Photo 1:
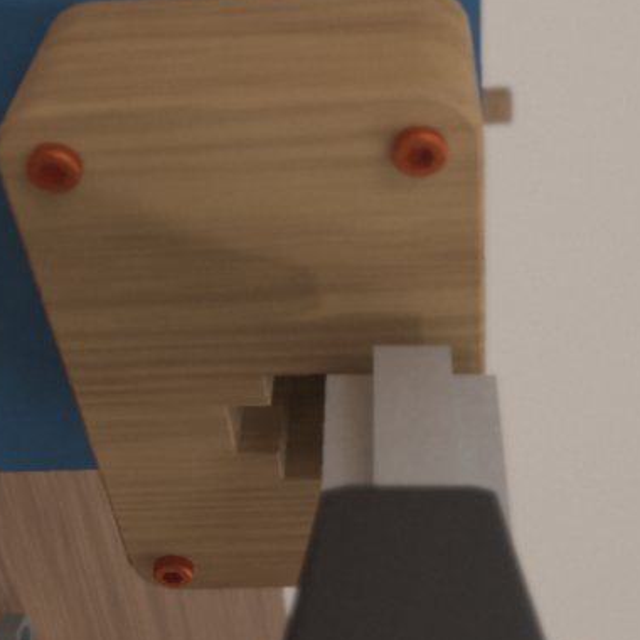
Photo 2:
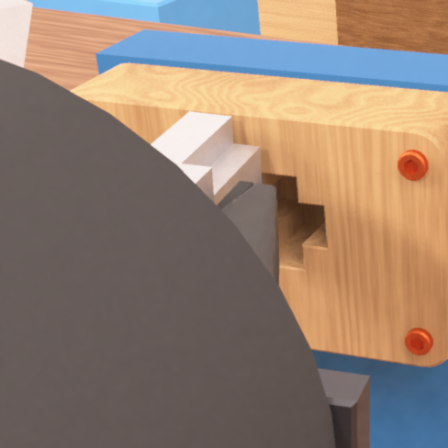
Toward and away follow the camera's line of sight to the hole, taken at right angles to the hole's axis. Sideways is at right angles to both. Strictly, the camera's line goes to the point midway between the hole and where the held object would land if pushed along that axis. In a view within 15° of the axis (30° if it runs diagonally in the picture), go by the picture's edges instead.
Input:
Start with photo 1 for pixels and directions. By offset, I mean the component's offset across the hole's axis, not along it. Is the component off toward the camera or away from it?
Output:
toward

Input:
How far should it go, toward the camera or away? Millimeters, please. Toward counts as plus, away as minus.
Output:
-10 mm

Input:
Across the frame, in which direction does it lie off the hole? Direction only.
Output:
right

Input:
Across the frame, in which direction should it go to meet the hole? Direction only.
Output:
left

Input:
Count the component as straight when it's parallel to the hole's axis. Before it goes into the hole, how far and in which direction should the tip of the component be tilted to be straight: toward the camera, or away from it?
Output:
7° away from the camera

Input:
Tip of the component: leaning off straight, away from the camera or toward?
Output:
Toward

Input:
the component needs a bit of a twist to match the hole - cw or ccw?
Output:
ccw

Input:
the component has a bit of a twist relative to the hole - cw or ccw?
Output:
cw
